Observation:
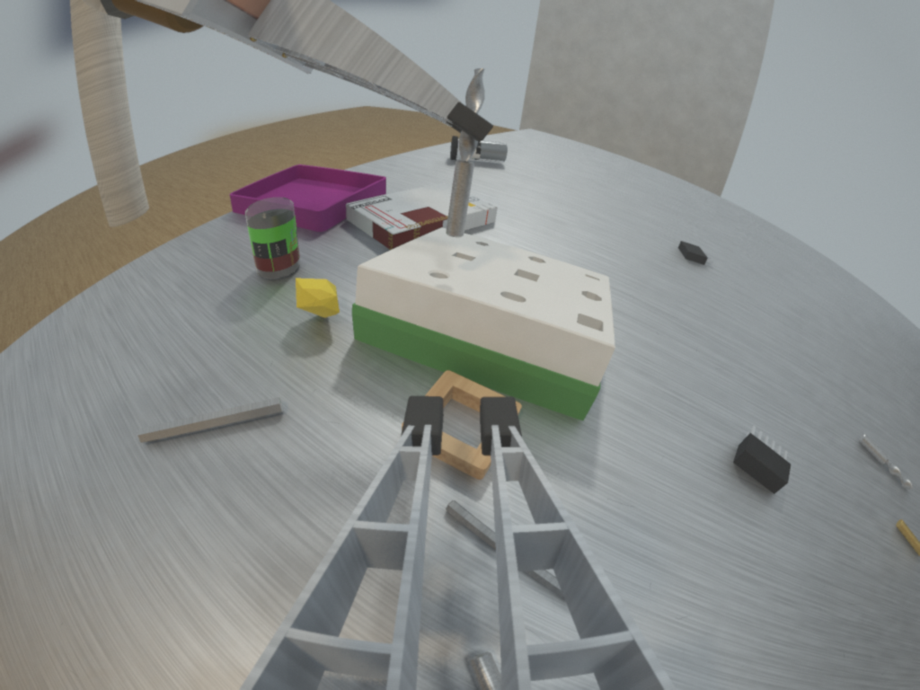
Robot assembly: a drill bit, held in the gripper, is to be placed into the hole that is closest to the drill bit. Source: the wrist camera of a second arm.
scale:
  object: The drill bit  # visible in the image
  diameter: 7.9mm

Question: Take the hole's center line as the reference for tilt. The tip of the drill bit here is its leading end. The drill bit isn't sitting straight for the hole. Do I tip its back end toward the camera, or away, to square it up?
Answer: Toward
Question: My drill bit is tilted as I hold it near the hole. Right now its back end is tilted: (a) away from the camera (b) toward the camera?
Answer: a
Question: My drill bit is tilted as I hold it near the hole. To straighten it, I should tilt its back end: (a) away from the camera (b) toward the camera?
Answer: b
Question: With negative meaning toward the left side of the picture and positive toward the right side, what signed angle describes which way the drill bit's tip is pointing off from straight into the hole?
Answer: +2°
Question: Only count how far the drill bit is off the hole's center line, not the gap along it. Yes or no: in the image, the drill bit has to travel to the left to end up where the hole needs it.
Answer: Yes
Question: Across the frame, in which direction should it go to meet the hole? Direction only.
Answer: left
